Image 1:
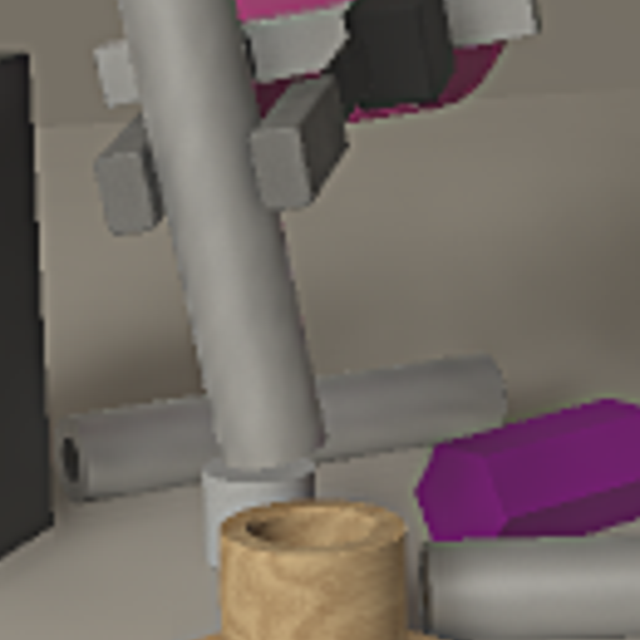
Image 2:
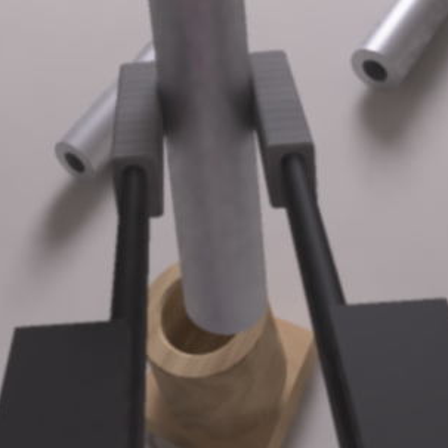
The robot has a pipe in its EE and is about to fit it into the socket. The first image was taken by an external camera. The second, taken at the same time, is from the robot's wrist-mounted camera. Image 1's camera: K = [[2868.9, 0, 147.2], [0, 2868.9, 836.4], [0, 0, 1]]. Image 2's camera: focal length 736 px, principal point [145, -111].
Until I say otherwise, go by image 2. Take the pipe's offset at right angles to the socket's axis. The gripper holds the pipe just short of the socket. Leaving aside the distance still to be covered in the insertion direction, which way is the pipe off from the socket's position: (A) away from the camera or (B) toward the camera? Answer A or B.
B
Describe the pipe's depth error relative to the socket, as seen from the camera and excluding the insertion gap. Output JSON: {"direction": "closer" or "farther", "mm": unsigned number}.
{"direction": "closer", "mm": 9}
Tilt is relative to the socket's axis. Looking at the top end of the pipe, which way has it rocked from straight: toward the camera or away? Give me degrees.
Away from the camera, 4°
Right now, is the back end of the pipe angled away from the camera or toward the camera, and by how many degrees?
Away from the camera, 4 degrees
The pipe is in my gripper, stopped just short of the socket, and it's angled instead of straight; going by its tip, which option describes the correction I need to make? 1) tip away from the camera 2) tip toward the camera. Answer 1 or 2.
1
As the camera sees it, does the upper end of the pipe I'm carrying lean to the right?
Yes
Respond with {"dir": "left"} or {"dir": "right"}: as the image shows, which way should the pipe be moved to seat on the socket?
{"dir": "left"}
